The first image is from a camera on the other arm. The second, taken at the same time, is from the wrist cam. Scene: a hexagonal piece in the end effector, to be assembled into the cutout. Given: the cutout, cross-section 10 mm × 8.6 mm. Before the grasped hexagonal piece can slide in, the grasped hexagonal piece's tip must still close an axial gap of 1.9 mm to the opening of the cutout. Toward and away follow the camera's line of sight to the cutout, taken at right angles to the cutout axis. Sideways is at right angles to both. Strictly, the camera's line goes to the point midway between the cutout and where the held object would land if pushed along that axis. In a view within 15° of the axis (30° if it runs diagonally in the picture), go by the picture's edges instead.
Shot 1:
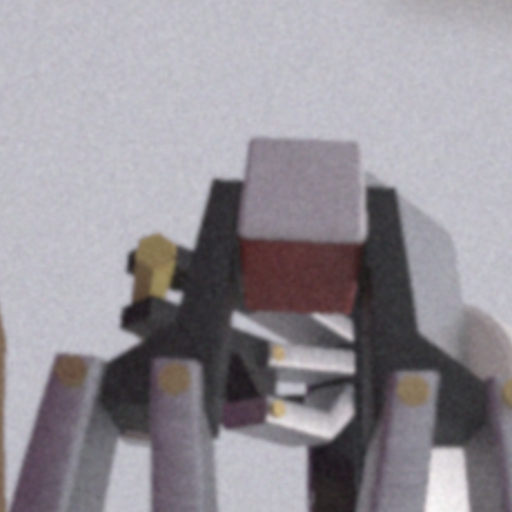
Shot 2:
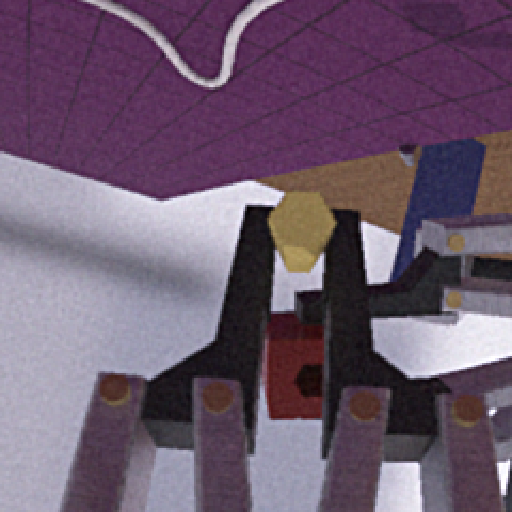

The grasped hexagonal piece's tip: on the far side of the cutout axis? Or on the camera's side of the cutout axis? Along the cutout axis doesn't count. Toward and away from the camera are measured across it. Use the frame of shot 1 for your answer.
far side
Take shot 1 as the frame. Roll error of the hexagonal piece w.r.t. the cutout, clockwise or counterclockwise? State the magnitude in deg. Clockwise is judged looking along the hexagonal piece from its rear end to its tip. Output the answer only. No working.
clockwise, 4°
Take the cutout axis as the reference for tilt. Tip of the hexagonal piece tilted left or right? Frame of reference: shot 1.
Right
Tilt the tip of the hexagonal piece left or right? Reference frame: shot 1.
Left
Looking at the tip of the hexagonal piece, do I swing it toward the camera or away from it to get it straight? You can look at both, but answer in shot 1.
Away
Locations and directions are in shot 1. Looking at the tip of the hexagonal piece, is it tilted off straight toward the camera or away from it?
Toward
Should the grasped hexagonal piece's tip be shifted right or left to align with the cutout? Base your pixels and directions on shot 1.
right
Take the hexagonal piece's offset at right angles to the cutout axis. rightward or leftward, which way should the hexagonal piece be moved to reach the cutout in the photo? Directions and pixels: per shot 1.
rightward
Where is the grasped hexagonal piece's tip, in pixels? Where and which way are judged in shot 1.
[156, 250]
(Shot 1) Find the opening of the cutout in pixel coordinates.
[300, 266]
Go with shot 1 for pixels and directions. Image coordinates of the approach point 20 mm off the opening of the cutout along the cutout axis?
[297, 314]
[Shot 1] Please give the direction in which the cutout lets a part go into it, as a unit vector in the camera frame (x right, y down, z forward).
[0.01, -0.58, -0.82]
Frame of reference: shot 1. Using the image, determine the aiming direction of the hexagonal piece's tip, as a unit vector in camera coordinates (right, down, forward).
[0.28, -0.45, -0.85]
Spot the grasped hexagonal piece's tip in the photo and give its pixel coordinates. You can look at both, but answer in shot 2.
[299, 254]
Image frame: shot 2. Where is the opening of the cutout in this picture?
[313, 380]
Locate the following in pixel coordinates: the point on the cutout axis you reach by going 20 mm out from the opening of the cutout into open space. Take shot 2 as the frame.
[327, 416]
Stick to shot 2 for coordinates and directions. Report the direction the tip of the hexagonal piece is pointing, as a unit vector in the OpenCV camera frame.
[0.00, 0.06, 1.00]
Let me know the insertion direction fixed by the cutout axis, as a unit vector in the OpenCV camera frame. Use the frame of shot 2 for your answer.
[-0.12, -0.21, 0.97]
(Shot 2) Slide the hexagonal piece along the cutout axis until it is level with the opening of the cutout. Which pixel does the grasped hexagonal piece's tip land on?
[298, 253]
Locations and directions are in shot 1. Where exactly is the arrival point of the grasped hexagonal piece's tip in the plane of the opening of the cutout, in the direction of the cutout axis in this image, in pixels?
[154, 245]
